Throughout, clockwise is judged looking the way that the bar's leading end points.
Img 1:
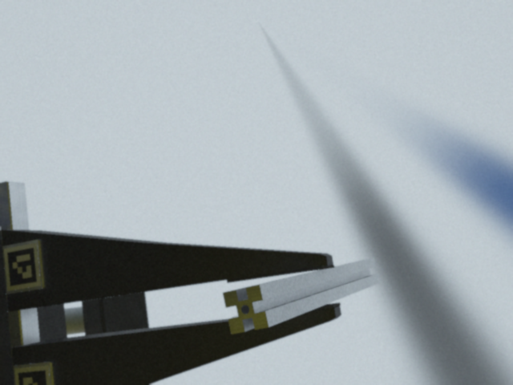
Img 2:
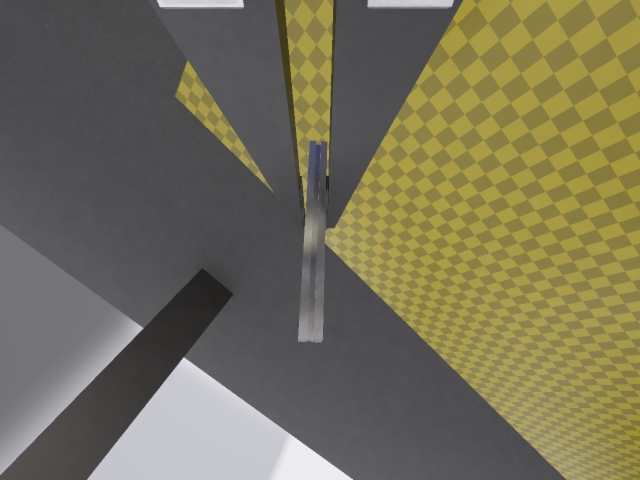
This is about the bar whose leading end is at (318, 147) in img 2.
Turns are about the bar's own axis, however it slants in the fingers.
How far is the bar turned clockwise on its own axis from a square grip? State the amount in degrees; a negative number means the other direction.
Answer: +4
